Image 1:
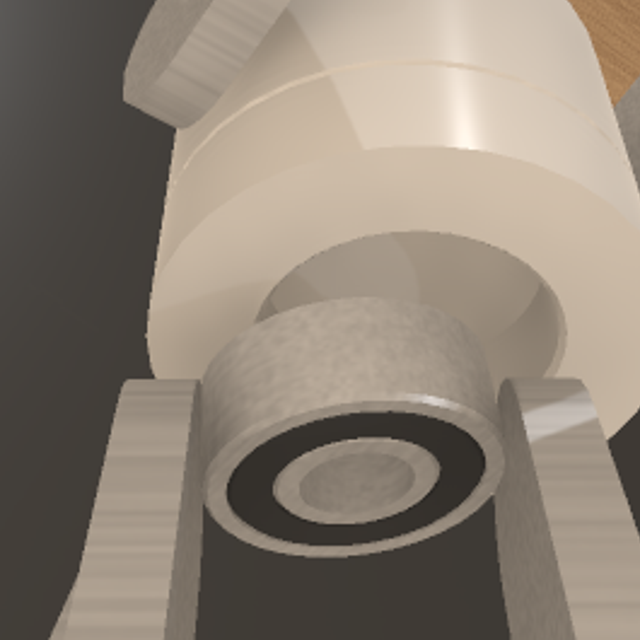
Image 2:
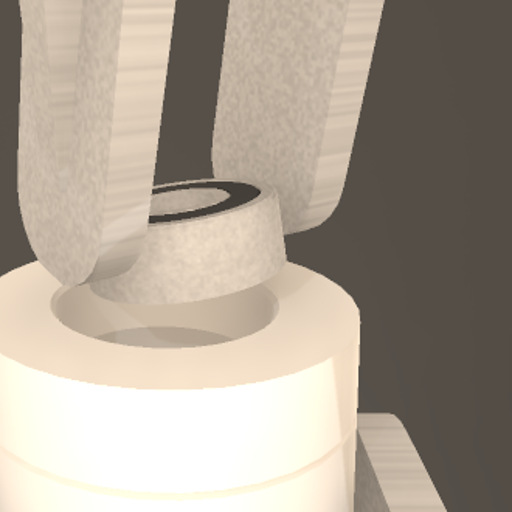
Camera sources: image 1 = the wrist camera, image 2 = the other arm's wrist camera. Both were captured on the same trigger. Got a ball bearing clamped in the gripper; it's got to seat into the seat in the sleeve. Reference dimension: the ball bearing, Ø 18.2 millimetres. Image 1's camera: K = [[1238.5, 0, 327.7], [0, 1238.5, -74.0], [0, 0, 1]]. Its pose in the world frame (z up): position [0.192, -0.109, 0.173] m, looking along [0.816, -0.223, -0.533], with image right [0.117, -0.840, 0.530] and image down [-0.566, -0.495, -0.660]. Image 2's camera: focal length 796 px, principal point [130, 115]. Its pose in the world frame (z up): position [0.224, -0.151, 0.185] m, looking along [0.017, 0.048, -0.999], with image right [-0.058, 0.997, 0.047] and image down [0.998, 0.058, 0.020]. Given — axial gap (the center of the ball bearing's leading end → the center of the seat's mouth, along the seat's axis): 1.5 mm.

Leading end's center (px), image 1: [344, 385]
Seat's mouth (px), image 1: [409, 345]
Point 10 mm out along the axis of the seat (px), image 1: [419, 489]
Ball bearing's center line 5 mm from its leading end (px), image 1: [354, 460]
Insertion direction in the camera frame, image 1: [0.00, -0.52, 0.86]
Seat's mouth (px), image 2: [163, 299]
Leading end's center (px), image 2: [186, 268]
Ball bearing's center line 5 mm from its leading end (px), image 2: [178, 215]
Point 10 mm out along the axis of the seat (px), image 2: [164, 188]
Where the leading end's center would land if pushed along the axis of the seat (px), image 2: [186, 284]
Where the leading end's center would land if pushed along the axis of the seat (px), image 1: [344, 365]
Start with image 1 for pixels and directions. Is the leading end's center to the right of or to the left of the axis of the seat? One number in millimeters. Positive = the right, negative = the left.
-4.2
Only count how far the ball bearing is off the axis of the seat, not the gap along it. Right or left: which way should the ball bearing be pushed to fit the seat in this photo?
It should be pushed to the right.
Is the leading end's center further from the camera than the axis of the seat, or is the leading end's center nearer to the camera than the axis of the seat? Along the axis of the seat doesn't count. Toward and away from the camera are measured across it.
Further
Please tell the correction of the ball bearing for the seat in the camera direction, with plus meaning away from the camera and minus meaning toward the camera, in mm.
-1.7 mm
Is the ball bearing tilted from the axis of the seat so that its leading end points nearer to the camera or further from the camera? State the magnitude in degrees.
7 deg nearer
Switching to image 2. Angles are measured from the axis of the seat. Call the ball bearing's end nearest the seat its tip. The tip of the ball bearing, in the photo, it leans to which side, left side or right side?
right
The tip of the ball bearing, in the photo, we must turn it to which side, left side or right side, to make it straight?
left
